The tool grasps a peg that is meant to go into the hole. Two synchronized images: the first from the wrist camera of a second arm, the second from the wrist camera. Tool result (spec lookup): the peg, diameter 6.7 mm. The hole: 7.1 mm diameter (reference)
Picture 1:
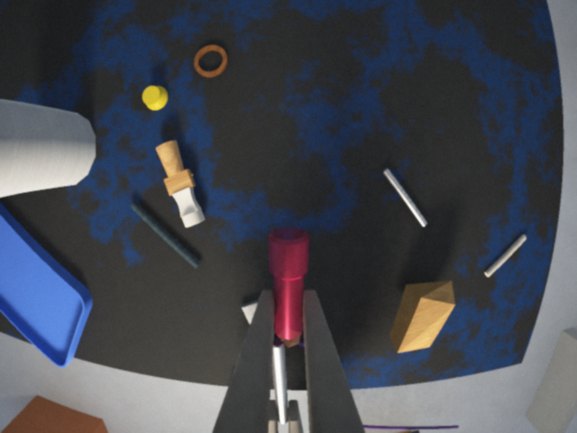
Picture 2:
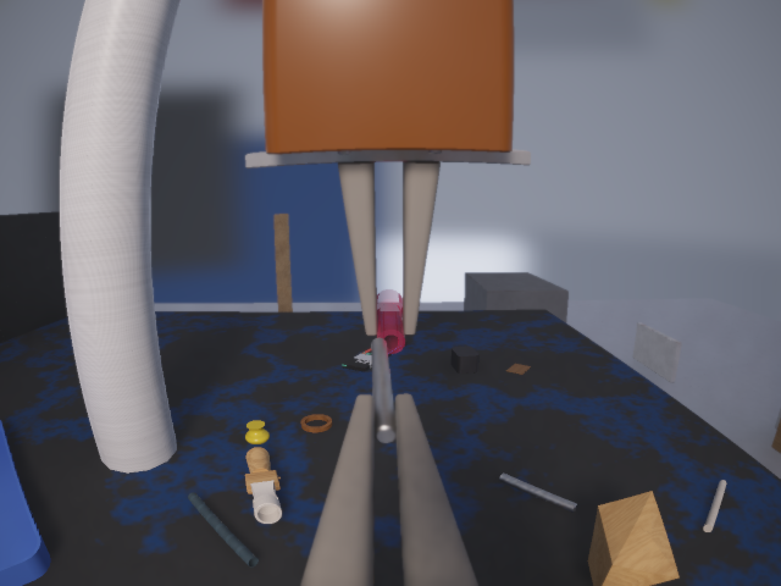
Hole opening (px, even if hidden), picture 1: [288, 330]
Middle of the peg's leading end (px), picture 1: [277, 342]
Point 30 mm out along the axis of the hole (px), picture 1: [288, 373]
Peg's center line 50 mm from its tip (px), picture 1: [282, 407]
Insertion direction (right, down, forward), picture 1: [0.00, -0.94, -0.33]
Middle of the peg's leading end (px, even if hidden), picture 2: [378, 344]
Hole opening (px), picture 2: [391, 342]
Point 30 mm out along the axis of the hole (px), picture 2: [393, 378]
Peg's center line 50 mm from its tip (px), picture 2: [384, 410]
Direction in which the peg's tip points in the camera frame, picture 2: [-0.06, -0.32, 0.94]
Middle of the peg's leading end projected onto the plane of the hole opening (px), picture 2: [378, 338]
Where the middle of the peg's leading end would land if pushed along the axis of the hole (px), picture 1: [276, 333]
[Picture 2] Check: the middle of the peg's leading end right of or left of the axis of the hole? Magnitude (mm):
Left, 5.4 mm
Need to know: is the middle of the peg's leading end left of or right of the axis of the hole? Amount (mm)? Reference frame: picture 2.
Left, 5.4 mm
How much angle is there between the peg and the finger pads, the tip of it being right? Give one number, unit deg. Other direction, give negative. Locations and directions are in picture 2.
-2
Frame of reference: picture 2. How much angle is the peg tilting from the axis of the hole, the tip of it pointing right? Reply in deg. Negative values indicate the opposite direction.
-2
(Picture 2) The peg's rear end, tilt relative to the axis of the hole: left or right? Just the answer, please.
Right
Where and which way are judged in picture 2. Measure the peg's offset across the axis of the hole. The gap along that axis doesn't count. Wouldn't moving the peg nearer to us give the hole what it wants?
No
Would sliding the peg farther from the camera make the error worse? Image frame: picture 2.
No
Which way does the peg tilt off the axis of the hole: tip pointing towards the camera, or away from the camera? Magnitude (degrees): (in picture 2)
Away, 2°
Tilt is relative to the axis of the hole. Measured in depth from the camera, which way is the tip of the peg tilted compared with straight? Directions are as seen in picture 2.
Away from the camera
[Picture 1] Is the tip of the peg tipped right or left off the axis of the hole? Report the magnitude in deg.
Left, 2°
